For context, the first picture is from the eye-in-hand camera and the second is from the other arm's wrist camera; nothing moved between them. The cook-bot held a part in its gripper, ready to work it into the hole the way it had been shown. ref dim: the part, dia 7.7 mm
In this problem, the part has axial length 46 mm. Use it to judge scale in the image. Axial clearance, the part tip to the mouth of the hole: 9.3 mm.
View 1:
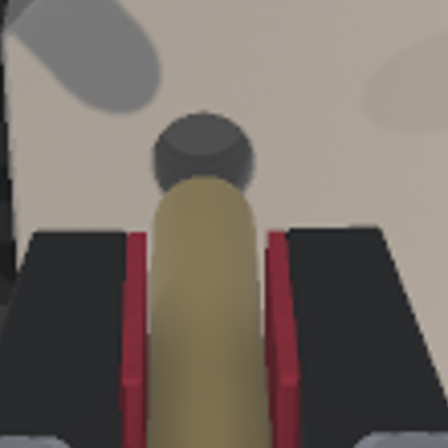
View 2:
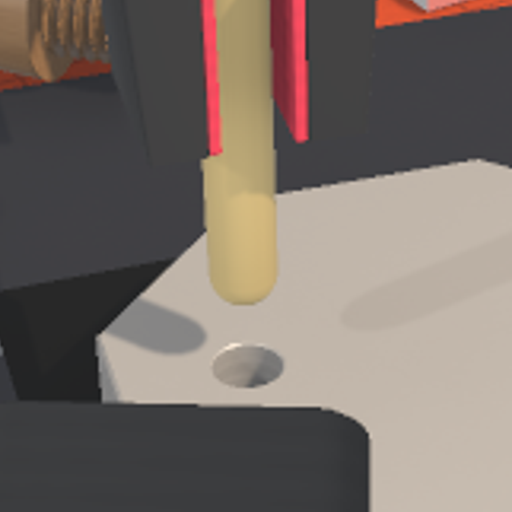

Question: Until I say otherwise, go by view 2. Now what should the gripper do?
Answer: It's lined up and straight, so push it straight in.
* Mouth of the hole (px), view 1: (202, 162)
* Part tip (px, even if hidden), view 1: (203, 208)
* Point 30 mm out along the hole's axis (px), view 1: (206, 325)
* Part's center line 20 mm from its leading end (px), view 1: (206, 322)
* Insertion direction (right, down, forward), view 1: [0.02, -0.48, 0.88]
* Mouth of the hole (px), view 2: (247, 364)
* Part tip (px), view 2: (244, 299)
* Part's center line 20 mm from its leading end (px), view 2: (237, 145)
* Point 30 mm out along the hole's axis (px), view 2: (237, 138)
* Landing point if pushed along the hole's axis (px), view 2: (247, 365)
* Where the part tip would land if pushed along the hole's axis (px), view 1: (202, 163)
